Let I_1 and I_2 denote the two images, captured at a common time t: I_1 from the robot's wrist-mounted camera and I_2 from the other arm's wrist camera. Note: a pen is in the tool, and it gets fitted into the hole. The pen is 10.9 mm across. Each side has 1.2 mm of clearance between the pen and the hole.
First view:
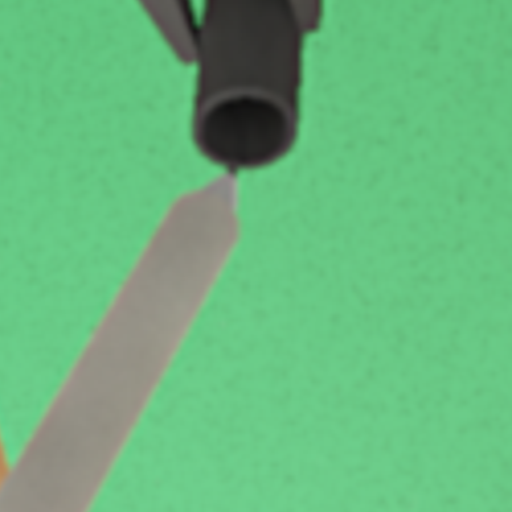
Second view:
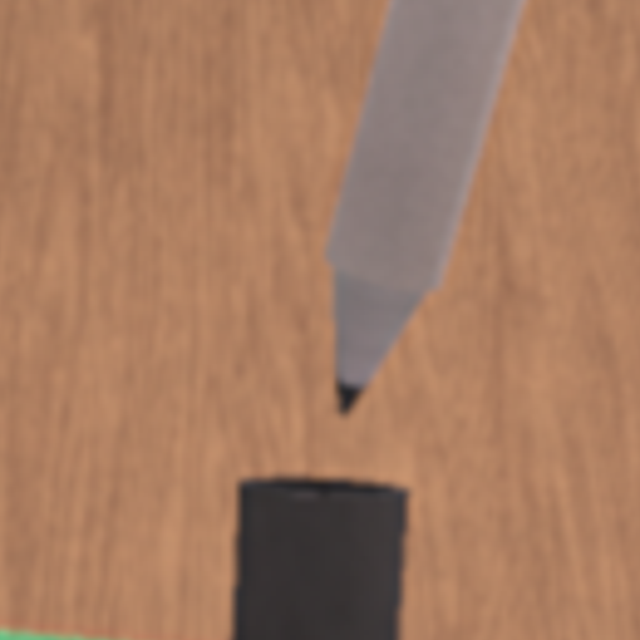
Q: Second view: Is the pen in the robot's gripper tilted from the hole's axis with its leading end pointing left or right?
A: left
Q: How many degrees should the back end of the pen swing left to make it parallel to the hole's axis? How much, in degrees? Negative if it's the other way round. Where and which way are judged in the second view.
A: 12
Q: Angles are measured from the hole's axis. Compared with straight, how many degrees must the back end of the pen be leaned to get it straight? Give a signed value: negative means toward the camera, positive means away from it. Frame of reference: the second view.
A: +15°
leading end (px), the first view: x=235, y=170
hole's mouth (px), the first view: x=244, y=130
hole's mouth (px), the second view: x=323, y=485
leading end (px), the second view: x=342, y=414
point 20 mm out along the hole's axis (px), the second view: x=336, y=266
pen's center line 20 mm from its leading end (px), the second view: x=400, y=205
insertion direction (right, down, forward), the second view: [-0.04, 0.97, 0.22]
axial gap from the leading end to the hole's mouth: 6.6 mm
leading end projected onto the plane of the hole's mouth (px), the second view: x=338, y=485
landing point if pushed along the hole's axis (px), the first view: x=237, y=137
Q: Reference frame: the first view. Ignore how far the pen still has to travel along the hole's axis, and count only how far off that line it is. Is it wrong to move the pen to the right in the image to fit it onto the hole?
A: No
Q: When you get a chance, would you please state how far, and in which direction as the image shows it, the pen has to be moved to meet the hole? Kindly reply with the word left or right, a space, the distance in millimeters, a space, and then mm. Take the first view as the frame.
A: right 0.9 mm
